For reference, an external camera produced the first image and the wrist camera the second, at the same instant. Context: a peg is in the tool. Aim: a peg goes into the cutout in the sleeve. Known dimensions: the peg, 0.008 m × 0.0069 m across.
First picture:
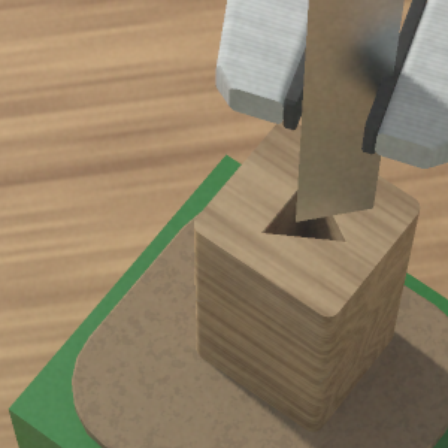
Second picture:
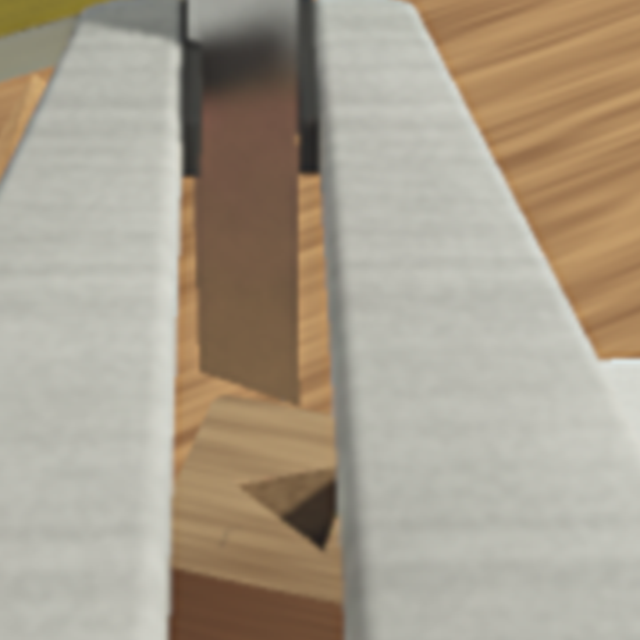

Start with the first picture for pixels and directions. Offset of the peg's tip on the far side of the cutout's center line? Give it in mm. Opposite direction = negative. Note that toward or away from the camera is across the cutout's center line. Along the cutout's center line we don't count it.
-2.8
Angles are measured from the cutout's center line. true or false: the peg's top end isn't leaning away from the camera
true
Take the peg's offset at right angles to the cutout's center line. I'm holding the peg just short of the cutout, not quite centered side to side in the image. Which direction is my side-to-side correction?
Leftward.
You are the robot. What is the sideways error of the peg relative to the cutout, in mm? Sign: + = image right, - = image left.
+2.1 mm
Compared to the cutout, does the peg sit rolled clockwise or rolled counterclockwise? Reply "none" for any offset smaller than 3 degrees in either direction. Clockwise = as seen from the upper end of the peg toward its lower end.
counterclockwise
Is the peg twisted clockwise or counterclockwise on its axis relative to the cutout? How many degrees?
counterclockwise, 17 degrees
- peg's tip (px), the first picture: (330, 194)
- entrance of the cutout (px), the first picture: (307, 215)
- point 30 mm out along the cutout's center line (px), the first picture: (322, 60)
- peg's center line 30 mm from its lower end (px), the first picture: (344, 43)
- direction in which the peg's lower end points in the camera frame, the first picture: [0.03, 0.31, 0.95]
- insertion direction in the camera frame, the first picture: [0.02, 0.36, 0.93]
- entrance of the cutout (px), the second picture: (304, 498)
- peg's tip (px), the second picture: (265, 370)
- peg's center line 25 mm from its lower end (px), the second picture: (260, 63)
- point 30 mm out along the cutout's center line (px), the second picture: (305, 158)
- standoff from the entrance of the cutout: 10.0 mm
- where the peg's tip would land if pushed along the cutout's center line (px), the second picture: (266, 476)
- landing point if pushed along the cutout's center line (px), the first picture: (324, 240)
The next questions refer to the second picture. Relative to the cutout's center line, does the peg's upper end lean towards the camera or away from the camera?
away
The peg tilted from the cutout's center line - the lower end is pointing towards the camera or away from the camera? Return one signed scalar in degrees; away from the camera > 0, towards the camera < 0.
-3
